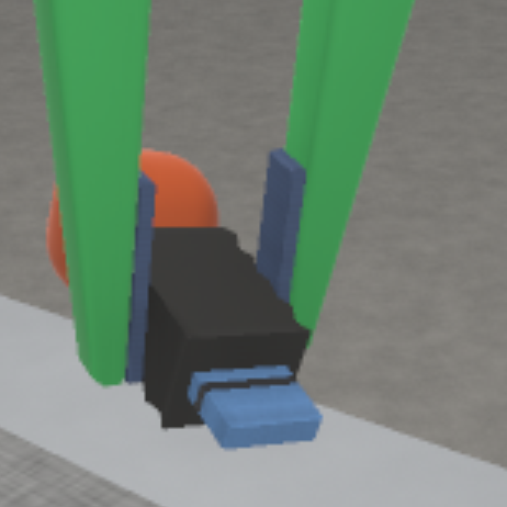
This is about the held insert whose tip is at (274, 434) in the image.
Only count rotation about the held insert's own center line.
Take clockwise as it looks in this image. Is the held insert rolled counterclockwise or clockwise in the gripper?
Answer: Clockwise

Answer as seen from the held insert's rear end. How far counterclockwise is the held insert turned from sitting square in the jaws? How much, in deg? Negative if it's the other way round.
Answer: 6
